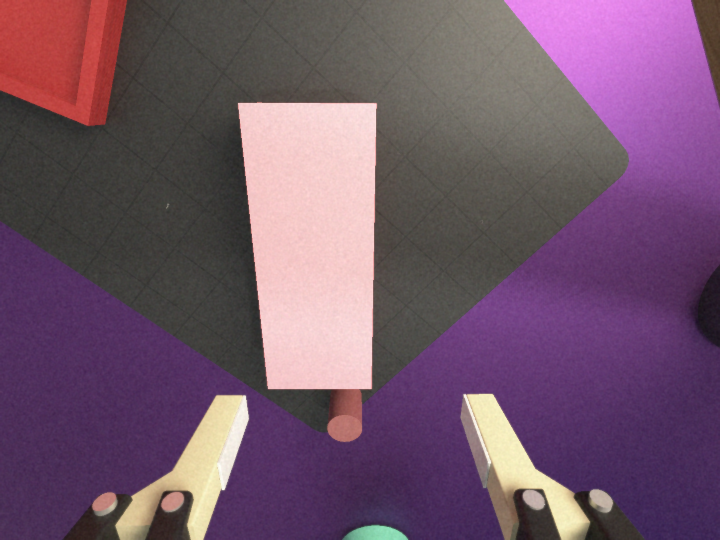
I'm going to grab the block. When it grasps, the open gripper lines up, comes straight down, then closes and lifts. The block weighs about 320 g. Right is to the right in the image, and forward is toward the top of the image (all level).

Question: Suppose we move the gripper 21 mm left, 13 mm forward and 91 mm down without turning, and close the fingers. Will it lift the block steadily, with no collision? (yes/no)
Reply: yes

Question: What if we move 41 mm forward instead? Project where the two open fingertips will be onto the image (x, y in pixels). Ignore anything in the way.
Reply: [231, 290] and [476, 289]

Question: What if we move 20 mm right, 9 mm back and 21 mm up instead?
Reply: [304, 484] and [548, 483]

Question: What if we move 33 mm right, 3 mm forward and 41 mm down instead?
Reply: [353, 331] and [518, 330]

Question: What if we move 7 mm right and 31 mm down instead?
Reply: [284, 350] and [459, 349]
